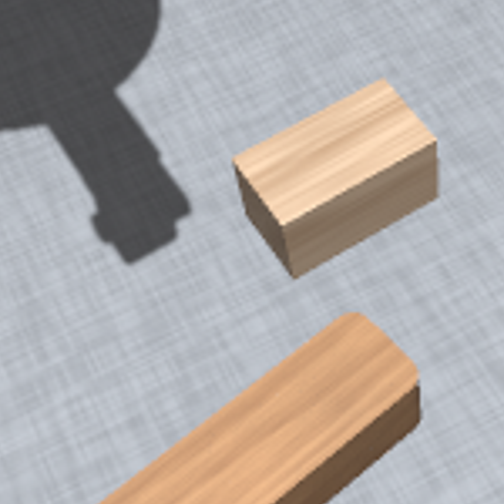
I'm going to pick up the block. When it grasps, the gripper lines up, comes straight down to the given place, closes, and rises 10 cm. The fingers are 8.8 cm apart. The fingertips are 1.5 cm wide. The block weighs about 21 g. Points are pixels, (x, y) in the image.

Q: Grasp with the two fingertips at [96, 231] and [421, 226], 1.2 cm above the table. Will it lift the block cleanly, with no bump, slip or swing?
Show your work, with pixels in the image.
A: Way in: clear.
The fingers overlap it by 1.6 cm from their tips.
They meet a corner or a slope.
That's too steep for friction to hold.
Answer: No.
